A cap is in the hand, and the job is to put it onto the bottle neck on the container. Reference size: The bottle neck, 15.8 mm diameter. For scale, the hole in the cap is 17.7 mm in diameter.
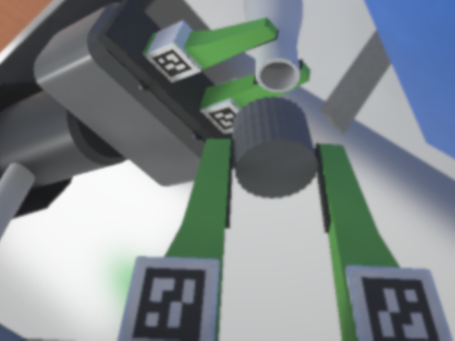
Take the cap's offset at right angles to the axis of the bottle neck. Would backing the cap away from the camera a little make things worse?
No
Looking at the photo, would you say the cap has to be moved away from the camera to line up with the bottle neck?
Yes
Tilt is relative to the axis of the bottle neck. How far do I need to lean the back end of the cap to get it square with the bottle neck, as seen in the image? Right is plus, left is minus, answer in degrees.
-4.8°
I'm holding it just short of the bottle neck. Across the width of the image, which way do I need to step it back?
To the right.
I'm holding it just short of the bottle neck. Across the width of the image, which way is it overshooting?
To the left.
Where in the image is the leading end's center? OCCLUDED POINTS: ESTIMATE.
(269, 125)
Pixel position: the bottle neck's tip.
(278, 76)
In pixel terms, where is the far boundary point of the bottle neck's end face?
(278, 92)
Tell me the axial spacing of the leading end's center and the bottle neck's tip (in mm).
28.1 mm
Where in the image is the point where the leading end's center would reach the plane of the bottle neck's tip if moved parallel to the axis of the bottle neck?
(267, 64)
